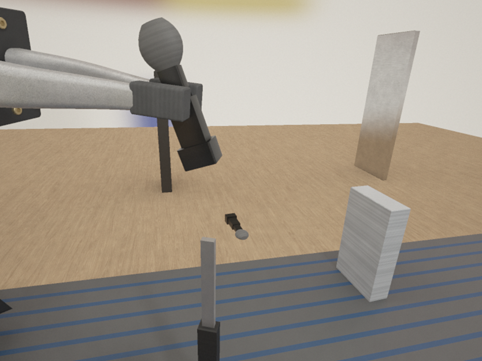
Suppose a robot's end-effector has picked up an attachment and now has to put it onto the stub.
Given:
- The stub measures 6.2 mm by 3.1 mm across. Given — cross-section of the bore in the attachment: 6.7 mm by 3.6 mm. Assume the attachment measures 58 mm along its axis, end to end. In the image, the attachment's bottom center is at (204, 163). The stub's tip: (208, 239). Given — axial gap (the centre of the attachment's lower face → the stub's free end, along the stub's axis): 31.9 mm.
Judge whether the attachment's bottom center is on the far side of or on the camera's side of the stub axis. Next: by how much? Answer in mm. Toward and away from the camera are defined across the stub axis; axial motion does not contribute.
far side, 10.6 mm
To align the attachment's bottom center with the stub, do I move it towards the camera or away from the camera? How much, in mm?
towards, 10.6 mm
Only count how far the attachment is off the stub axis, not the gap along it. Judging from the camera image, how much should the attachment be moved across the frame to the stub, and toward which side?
1.4 mm toward the right
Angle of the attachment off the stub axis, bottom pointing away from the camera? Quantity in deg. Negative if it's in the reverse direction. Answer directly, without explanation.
-4
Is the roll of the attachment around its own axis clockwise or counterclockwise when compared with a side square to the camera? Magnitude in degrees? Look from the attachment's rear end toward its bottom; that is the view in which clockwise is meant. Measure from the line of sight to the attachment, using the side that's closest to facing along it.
clockwise, 22 degrees
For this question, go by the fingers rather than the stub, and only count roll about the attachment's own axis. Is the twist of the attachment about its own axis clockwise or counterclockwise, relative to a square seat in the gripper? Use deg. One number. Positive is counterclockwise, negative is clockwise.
0
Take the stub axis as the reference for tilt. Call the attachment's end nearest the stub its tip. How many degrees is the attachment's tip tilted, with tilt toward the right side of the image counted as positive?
19°
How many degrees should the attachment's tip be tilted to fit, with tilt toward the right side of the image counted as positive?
-19°
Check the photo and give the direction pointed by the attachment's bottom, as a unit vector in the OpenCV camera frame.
[0.31, 0.90, 0.31]
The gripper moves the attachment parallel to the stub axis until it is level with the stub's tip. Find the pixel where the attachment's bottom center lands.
(205, 227)
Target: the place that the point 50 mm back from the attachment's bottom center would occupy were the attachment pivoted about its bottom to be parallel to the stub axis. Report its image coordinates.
(202, 36)
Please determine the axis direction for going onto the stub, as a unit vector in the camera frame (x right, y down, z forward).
[-0.03, 0.93, 0.36]
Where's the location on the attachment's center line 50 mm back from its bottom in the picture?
(160, 44)
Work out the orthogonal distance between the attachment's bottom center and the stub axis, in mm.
10.7 mm
